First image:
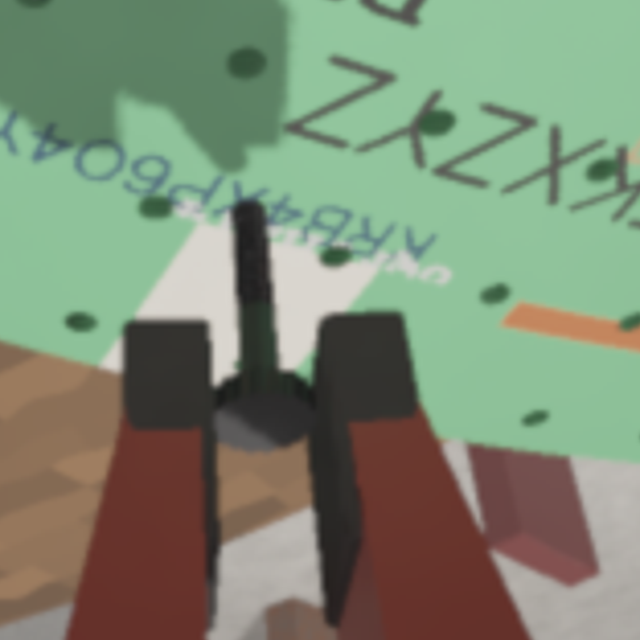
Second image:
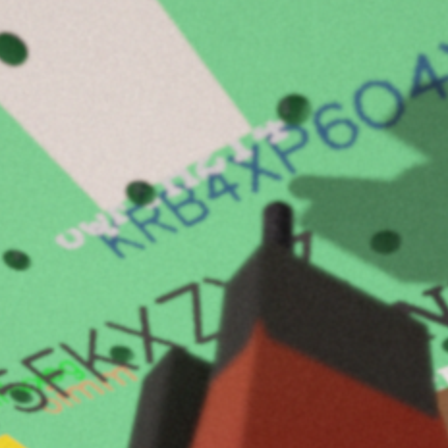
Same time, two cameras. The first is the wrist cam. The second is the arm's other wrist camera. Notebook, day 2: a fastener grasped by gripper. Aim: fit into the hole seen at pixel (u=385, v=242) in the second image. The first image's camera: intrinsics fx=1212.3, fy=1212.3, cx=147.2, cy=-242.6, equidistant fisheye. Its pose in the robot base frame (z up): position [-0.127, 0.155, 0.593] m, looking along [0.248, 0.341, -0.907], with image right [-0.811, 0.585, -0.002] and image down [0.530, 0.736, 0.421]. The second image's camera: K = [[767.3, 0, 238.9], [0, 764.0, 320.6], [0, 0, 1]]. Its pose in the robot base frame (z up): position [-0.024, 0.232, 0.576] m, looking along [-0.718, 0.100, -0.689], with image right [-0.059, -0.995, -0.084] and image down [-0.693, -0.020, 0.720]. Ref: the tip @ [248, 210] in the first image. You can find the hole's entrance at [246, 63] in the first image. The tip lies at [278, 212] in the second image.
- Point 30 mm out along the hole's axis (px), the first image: [268, 290]
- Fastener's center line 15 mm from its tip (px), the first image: [256, 315]
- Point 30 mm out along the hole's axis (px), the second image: [399, 429]
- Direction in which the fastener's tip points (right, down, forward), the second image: [0.04, -0.73, 0.68]
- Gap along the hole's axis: 5 mm
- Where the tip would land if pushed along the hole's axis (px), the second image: [280, 186]
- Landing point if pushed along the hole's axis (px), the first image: [245, 177]

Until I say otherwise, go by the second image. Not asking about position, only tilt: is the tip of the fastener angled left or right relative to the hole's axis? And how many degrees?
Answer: 2 degrees left

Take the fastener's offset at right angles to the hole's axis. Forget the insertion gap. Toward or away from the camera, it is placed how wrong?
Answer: Too much toward the camera

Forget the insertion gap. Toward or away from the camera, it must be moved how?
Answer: Away from the camera
